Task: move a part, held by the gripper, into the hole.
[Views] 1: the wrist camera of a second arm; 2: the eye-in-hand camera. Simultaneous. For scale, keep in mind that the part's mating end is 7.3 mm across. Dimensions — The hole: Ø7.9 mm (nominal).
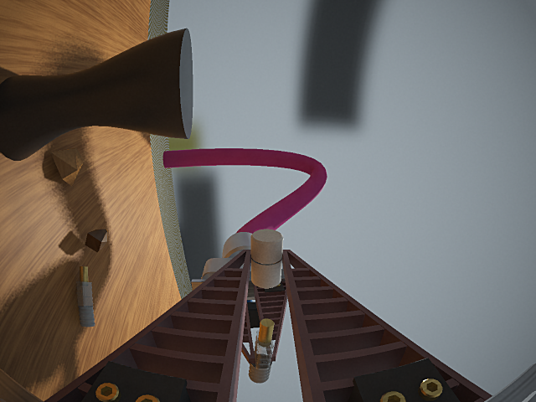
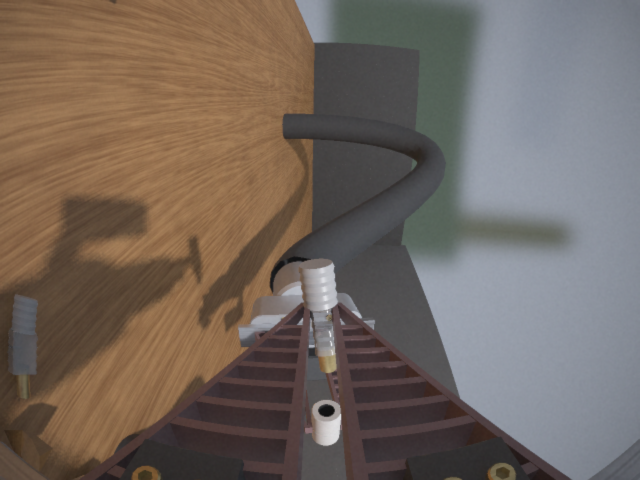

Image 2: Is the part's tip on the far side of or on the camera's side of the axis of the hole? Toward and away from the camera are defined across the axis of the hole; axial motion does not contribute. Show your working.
Image 2: tip at (328, 367), hole at (326, 410)
Image 1: tip at (267, 322), hole at (266, 279)
Let g be the gap along the axis, d the offset away from image 2's camera, and s the offset to the right in image 2
s ≈ 0.2 mm
In image 2 it looks 18.6 mm out along the axis: 0.58 g + 0.81 d = 18.6
In image 1 it looks 23.1 mm out along the axis: 0.8 g + 0.58 d - 0.12 s = 23.1
Solving: g = 25.5 mm, d = 4.7 mm
=> Far side
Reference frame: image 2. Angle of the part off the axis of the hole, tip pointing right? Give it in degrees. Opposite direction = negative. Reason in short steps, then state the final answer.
Tip at (328, 367)
30 mm back along its center line: (320, 306)
If it were straight, that would be at (330, 310)
The difference has a component of 9.6 px left
At about 2.69 px/mm, that's 9.6 / 2.69 = 3.6 mm
Its tail end leans asin(3.6 / 30) = 7° that way, so its tip points right
=> 7
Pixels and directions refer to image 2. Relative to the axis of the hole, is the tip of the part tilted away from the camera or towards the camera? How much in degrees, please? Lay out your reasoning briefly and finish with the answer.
Tip at (328, 367)
30 mm back along its center line: (320, 306)
If it were straight, that would be at (330, 310)
The difference has a component of 5.5 px away from the camera
At about 1.48 px/mm, that's 5.5 / 1.48 = 3.7 mm
Its tail end leans asin(3.7 / 30) = 7° that way, so its tip points towards the camera
=> Towards, 7 deg
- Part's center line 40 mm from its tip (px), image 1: (259, 369)
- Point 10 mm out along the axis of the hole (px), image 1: (265, 295)
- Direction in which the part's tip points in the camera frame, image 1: [0.12, -0.98, -0.16]
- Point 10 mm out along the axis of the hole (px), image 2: (326, 398)
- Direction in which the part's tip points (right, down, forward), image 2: [0.11, 0.97, 0.21]
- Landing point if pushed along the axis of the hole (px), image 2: (327, 402)
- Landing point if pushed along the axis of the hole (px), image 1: (268, 285)
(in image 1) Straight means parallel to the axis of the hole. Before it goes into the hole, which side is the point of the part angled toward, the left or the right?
It's angled toward the right.
